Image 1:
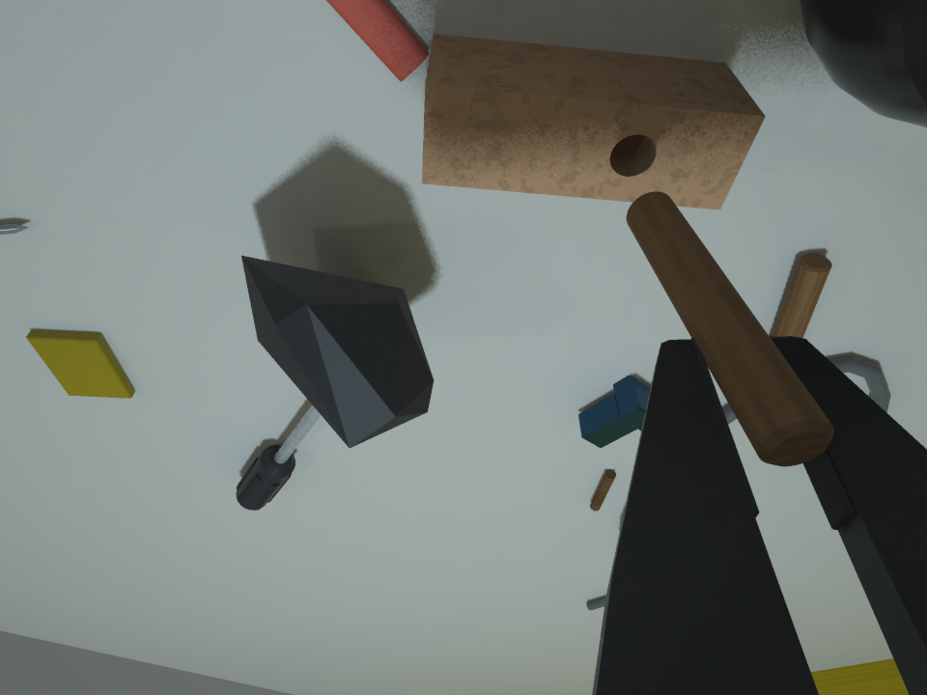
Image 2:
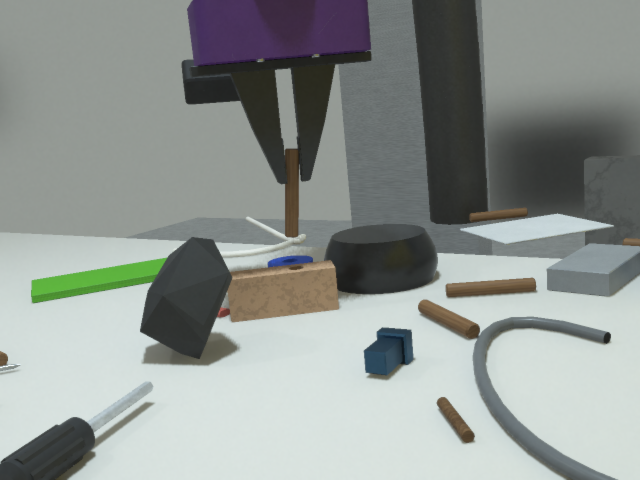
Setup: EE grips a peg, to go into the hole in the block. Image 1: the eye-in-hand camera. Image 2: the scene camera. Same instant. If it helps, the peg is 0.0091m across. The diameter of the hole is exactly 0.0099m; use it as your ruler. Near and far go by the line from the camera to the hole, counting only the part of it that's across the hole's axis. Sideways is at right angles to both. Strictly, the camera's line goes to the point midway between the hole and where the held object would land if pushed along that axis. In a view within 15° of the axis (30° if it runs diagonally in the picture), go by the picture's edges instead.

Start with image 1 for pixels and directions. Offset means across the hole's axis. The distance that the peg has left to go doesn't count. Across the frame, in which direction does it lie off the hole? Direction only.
left
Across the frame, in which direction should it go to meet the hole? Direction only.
right
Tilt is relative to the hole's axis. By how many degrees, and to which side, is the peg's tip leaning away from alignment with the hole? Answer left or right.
7 degrees, left
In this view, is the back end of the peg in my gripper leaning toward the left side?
No
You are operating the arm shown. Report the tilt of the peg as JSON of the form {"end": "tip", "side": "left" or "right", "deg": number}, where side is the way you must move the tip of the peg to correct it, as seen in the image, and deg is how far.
{"end": "tip", "side": "right", "deg": 7}
